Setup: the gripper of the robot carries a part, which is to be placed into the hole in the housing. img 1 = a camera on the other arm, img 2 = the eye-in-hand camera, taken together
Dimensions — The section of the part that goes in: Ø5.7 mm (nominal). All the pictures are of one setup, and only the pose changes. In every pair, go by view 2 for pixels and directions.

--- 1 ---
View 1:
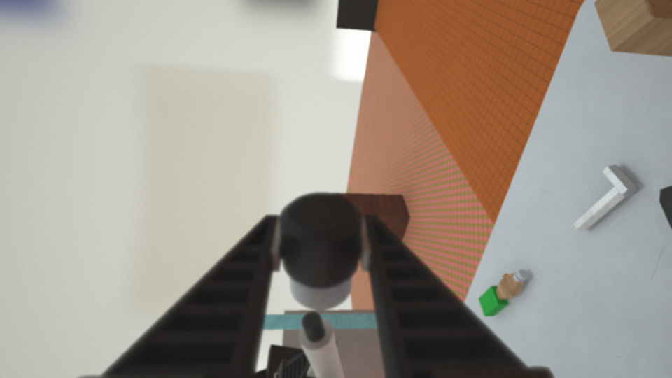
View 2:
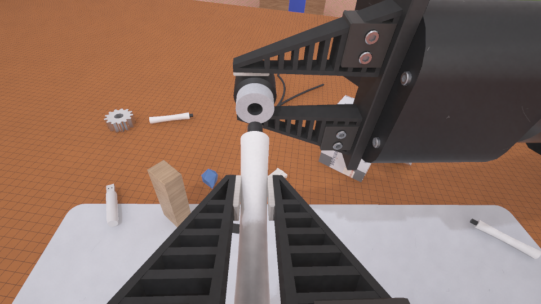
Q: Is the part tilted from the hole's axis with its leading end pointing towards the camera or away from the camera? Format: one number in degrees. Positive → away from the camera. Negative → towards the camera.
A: -12
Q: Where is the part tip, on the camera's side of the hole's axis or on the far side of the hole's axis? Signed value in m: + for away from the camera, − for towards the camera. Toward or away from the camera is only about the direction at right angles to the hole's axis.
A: -0.0027
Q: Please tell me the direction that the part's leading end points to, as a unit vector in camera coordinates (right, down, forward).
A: [-0.02, -0.85, 0.53]

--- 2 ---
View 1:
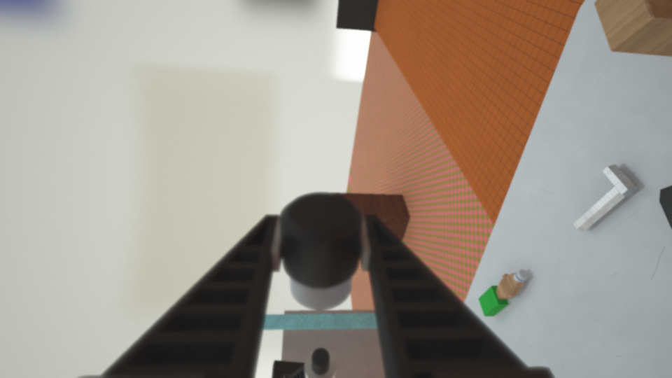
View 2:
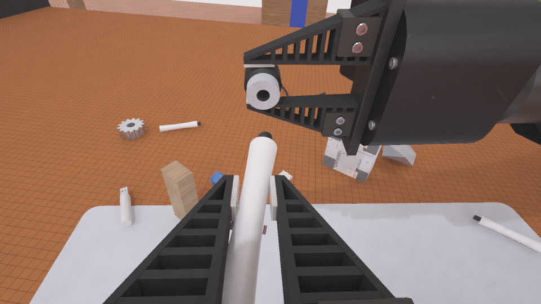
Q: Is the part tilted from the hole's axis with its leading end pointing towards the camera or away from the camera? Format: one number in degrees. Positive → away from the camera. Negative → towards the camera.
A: 1
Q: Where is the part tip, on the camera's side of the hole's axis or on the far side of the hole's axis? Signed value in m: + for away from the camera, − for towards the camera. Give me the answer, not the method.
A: 0.0000
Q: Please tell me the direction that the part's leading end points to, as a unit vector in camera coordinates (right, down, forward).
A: [0.11, -0.67, 0.73]

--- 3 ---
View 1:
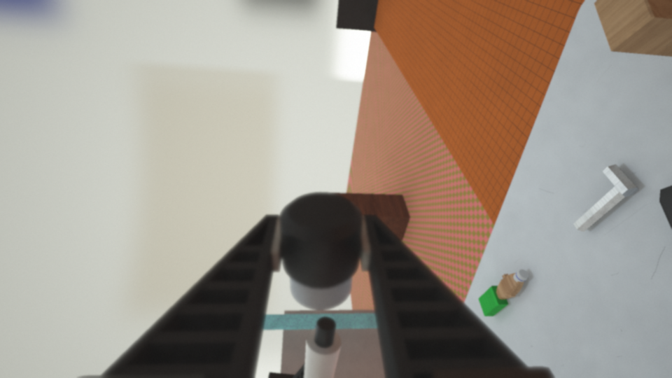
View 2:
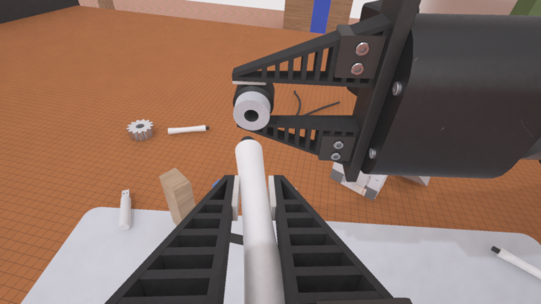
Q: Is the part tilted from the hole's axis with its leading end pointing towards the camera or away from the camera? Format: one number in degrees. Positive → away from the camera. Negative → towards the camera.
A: 8
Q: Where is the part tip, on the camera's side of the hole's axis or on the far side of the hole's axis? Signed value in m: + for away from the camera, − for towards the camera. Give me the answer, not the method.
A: 0.0016
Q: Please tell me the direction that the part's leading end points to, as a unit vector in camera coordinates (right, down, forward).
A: [-0.14, -0.59, 0.80]

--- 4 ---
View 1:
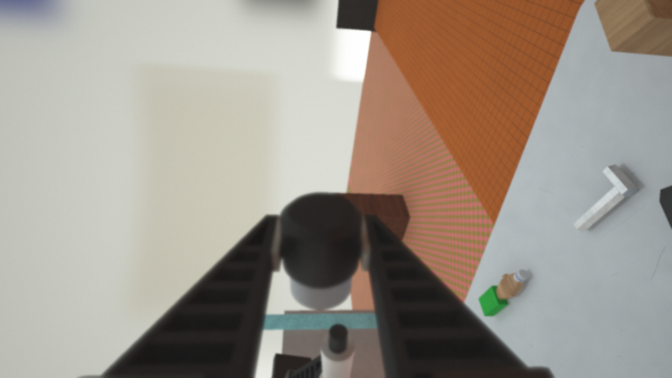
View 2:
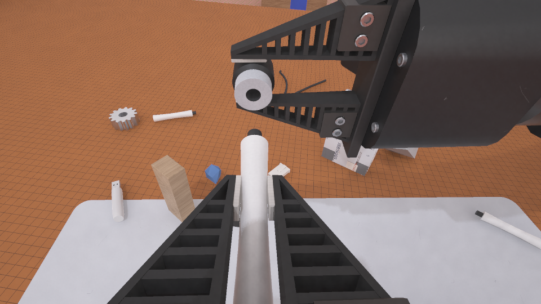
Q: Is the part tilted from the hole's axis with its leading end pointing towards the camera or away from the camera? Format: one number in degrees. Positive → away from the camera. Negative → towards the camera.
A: 0
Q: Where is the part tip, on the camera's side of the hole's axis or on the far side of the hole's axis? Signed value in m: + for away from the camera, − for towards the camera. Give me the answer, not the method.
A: 0.0051
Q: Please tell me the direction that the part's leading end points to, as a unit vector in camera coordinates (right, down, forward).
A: [-0.04, -0.72, 0.69]

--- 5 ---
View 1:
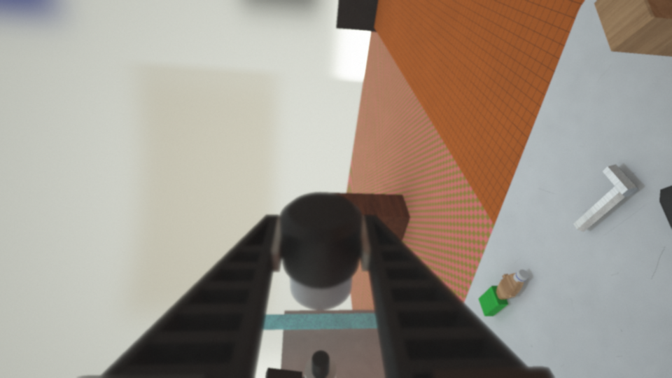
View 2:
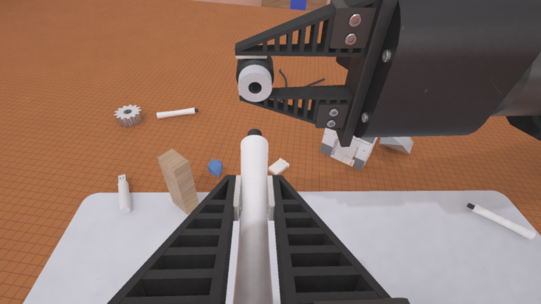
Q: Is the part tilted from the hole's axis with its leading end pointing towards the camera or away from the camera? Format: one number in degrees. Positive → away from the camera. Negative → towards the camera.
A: 0
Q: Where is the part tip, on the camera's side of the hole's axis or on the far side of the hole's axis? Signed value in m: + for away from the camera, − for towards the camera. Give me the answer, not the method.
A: 0.0000
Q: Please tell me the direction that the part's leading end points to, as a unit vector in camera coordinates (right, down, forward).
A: [-0.04, -0.72, 0.69]

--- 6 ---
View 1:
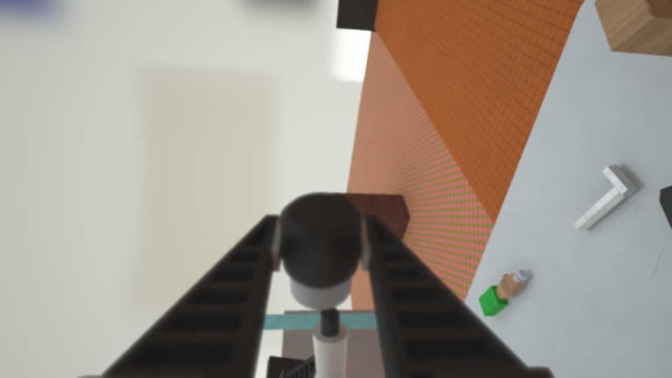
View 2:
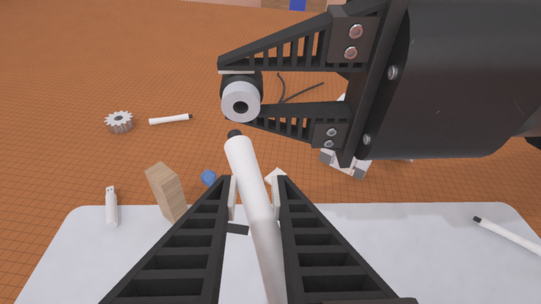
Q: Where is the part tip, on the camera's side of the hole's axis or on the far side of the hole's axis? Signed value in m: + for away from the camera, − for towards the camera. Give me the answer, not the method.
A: 0.0029
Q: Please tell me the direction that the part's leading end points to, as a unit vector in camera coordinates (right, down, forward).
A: [-0.30, -0.71, 0.64]
